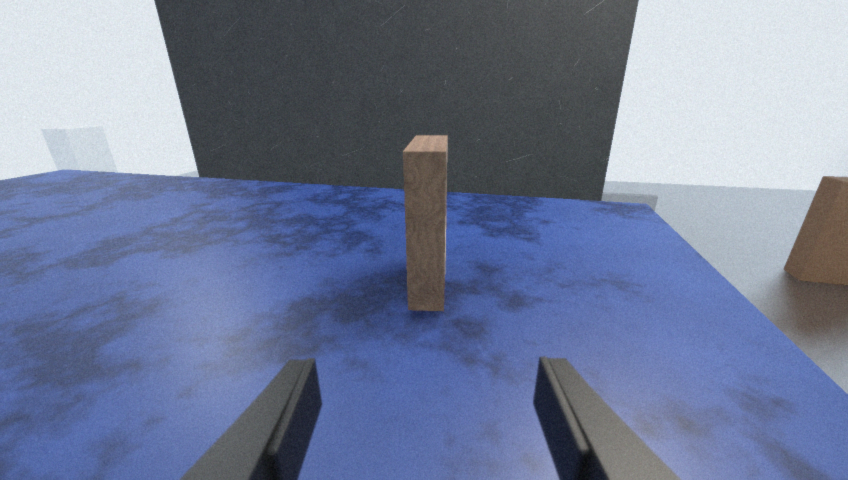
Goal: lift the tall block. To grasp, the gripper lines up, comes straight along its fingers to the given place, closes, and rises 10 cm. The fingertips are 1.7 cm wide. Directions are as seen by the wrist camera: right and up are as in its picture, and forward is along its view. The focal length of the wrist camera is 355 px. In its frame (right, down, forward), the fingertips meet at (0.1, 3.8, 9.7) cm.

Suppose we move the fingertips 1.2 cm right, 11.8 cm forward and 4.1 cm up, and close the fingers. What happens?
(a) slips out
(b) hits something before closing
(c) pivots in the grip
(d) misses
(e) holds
e

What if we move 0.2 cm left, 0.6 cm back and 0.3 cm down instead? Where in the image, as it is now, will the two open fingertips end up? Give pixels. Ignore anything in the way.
(304, 399) and (534, 397)

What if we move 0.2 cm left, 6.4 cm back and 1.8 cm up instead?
(100, 454) and (732, 451)

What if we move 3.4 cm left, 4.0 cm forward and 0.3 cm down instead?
(261, 347) and (413, 346)

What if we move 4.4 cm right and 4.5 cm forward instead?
(461, 336) and (609, 335)

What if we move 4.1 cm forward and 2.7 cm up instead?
(350, 268) and (502, 267)

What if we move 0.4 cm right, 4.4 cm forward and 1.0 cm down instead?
(362, 360) and (511, 359)

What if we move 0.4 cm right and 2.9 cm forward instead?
(354, 349) and (521, 348)

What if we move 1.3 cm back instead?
(303, 402) and (552, 400)
